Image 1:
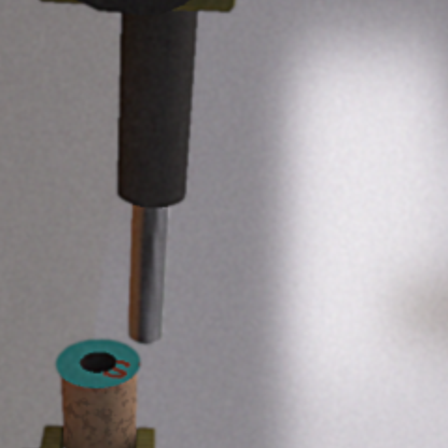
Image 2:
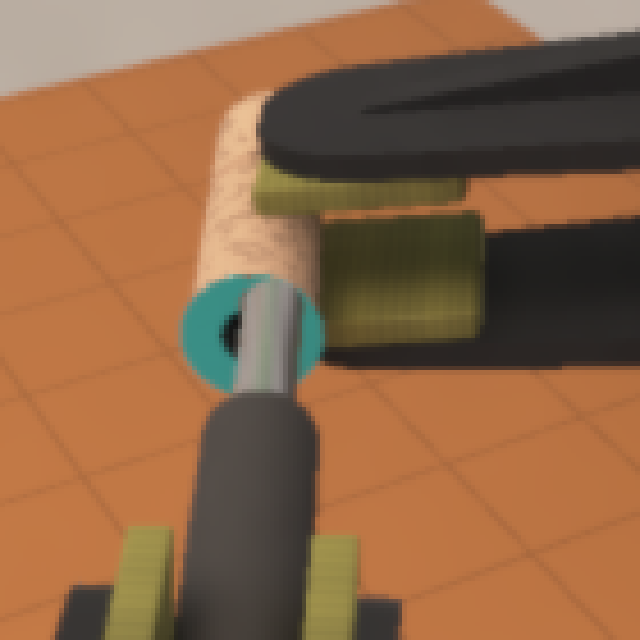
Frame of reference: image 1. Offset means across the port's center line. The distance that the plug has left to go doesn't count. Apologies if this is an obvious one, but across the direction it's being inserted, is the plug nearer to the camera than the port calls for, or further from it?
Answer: nearer
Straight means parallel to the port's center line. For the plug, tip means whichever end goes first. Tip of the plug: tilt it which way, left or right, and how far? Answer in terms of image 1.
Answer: 1.7° to the right
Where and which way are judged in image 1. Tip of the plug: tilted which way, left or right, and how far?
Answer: 1.7° to the left
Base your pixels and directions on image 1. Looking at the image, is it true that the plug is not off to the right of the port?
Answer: No
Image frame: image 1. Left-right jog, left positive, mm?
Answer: 5.4 mm
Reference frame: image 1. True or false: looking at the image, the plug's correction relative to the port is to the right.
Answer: False
